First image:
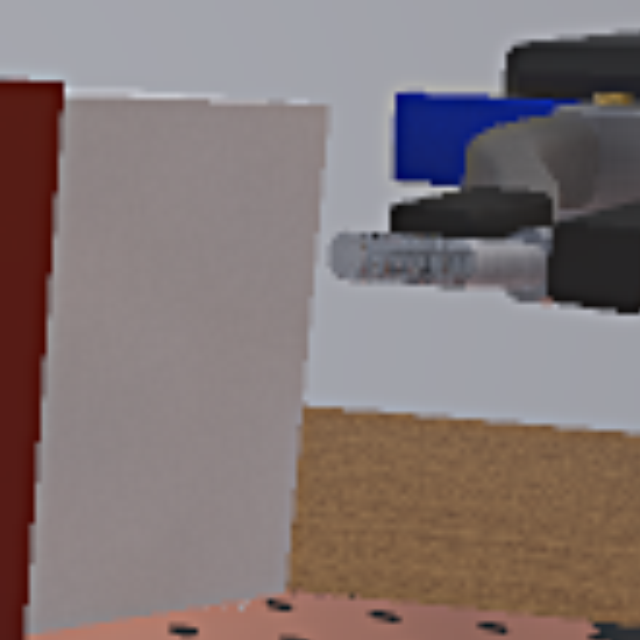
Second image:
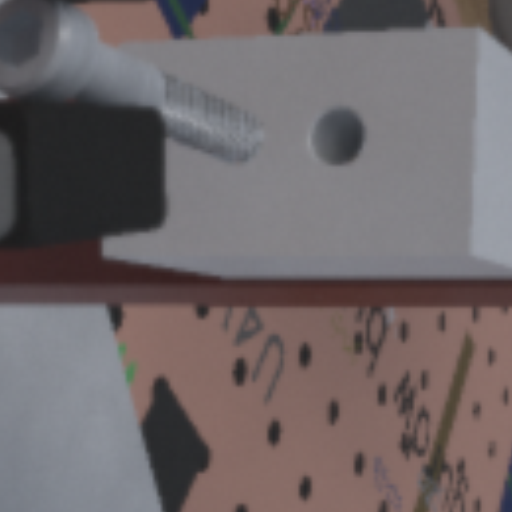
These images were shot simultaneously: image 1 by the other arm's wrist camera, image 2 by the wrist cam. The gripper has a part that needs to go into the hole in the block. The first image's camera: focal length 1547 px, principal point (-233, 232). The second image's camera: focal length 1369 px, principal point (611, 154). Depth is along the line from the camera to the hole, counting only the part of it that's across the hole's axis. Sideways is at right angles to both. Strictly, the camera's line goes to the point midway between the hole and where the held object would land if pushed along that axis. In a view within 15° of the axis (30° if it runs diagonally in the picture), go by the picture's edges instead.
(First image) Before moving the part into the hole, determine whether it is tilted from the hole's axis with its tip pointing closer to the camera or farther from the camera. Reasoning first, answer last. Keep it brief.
Tip at (345, 255)
20 mm back along its center line: (490, 264)
If it were straight, that would be at (482, 252)
The difference has a component of 8.3 px closer to the camera
At about 8.42 px/mm, that's 8.3 / 8.42 = 1.0 mm
Its tail end leans asin(1.0 / 20) = 3° that way, so its tip points farther from the camera
Final answer: farther
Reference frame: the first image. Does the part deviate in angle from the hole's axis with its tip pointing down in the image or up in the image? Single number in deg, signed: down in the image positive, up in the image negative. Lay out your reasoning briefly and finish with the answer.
Tip at (345, 255)
20 mm back along its center line: (490, 264)
If it were straight, that would be at (482, 252)
The difference has a component of 12.2 px down in the image
At about 9.65 px/mm, that's 12.2 / 9.65 = 1.3 mm
Its tail end leans asin(1.3 / 20) = 4° that way, so its tip points up in the image
Final answer: -4
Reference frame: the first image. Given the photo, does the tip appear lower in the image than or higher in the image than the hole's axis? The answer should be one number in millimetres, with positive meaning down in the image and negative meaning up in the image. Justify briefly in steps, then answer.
Tip at (345, 255), hole at (217, 267)
Gap along the axis ≈ 20.3 mm
Pushed straight in, it lands at (186, 259)
Its miss has a component of 8.5 px up in the image
Scale that way ≈ 11.01 px/mm
Offset = 8.5 / 11.01 = 0.8 mm
Final answer: -0.8
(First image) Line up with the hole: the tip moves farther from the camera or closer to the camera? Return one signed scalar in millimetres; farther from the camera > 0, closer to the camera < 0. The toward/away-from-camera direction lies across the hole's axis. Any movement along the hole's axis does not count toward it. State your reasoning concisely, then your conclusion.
The first image: tip at (345, 255), hole at (217, 267)
The second image: tip at (240, 138), hole at (336, 136)
Let g be the gap along the axis, d the offset away from the first image's camera, and s the offset downward in the first image
s ≈ -0.8 mm
In the first image it looks 12.0 mm out along the axis: 0.72 g - 0.69 d = 12.0
In the second image it looks 3.6 mm across the axis (down is positive): 0.97 d + 0.23 s = 3.6
Solving: g = 20.4 mm, d = 3.9 mm
Final answer: -3.9
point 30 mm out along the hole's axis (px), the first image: (446, 260)
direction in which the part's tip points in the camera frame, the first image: [-0.91, -0.05, -0.41]
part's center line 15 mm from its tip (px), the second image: (139, 94)
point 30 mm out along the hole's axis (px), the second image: (185, 71)
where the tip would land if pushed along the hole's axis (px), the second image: (335, 174)
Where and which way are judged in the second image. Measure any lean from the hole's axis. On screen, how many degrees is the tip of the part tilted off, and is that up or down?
2°, down
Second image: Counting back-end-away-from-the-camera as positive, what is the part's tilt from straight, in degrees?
4 degrees
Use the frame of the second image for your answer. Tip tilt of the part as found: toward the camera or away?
As found, the tip is tilted 4° toward the camera.
